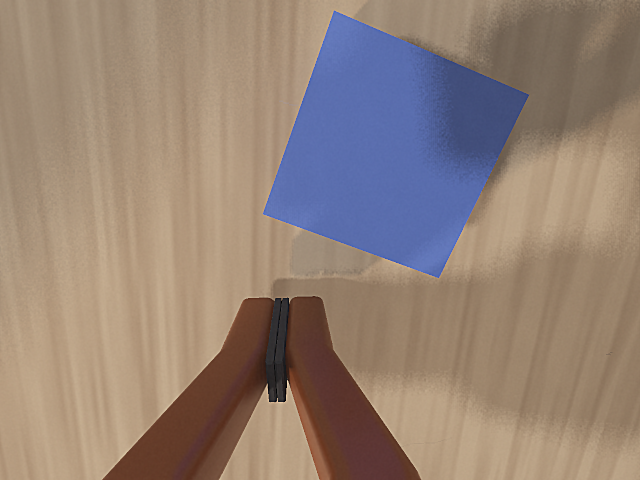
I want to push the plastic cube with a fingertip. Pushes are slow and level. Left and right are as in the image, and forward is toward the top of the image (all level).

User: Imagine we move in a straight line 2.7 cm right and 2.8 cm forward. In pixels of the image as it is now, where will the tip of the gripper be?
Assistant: (385, 215)

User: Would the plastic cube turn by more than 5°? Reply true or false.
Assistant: true

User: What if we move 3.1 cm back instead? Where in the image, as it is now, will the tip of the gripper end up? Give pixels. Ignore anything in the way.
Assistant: (285, 407)

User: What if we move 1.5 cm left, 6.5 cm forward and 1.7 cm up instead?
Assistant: (190, 53)

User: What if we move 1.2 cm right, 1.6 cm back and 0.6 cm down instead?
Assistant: (325, 353)

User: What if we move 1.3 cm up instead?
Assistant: (278, 337)

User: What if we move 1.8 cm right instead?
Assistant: (346, 314)
